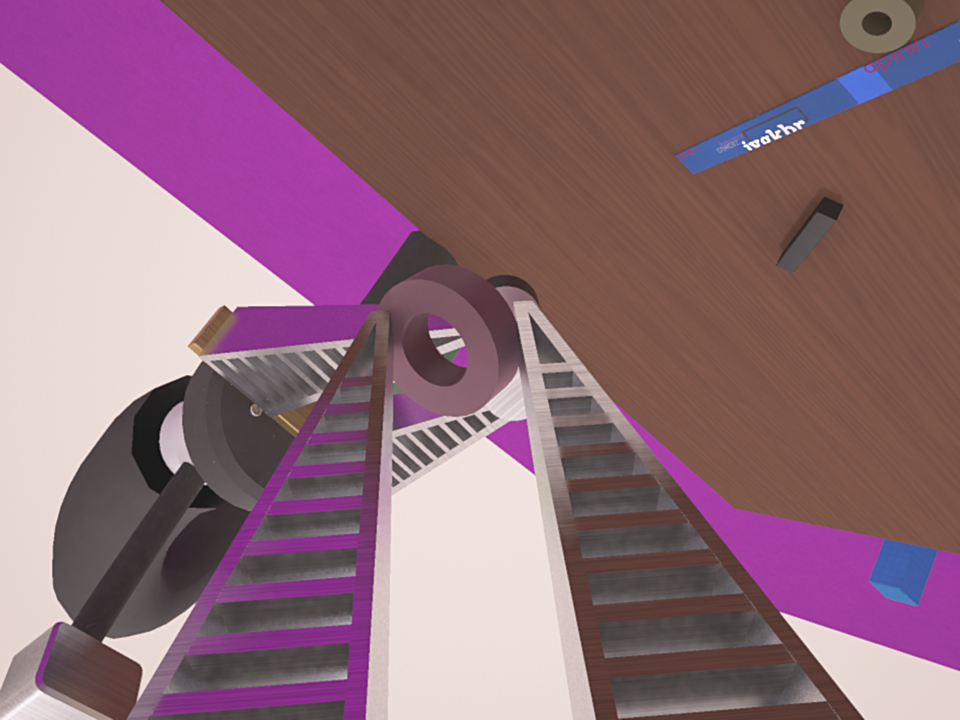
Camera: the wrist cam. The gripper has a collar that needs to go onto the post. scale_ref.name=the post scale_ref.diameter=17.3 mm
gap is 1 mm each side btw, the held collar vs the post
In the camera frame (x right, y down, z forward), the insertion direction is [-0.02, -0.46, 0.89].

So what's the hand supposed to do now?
Swing the collar's back end 33° right, pivoting on its leading end. Move the collar 13.4 mm right and 24.4 mm away from the camera. Then push it straight on.
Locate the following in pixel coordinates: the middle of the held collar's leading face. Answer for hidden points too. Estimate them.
(459, 332)
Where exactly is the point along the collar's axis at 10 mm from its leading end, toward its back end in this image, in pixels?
(436, 348)
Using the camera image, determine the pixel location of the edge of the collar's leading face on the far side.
(464, 394)
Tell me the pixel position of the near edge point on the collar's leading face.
(454, 264)
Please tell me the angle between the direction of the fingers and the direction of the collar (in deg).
37
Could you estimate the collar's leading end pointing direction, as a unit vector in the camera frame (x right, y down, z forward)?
[0.52, -0.41, 0.75]
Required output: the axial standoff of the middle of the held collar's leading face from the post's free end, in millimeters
9.7
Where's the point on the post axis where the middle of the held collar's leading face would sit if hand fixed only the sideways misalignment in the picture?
(516, 412)
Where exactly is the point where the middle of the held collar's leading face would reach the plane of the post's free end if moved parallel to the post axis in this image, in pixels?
(459, 316)
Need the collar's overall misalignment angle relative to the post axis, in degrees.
33
